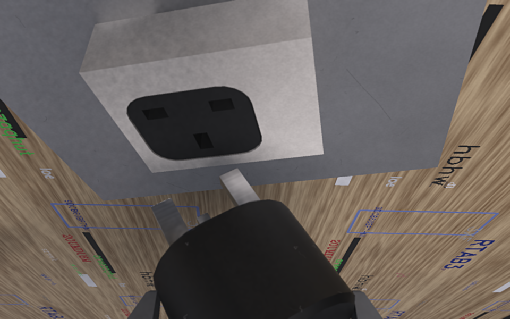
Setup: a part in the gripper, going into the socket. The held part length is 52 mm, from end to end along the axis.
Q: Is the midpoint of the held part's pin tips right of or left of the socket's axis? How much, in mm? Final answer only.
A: Right, 3 mm
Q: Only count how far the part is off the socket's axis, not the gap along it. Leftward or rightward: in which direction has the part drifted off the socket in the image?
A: Rightward
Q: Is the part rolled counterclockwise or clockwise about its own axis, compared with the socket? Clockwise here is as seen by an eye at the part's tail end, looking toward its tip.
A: Clockwise
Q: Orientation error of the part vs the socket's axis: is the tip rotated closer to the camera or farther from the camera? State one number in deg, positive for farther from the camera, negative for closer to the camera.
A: 13
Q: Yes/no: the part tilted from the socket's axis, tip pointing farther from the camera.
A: Yes
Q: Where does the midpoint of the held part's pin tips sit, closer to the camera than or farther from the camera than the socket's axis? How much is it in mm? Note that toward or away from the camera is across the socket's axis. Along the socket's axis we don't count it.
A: Farther, 8 mm
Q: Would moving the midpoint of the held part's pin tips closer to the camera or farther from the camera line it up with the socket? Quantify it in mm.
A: Closer, 8 mm
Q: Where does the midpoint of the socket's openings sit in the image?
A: (197, 127)
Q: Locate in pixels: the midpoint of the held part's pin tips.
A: (199, 207)
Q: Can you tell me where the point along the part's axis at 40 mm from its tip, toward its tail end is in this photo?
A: (263, 315)
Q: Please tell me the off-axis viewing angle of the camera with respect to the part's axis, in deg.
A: 55 degrees
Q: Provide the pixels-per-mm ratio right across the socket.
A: 3.0
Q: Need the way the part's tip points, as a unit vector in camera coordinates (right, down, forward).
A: [-0.50, -0.64, 0.59]
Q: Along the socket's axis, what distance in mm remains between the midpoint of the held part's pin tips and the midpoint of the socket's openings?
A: 26 mm
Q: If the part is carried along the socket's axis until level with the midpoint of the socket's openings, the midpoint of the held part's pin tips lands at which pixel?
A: (205, 143)
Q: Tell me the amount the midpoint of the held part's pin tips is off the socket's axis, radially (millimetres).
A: 9 mm
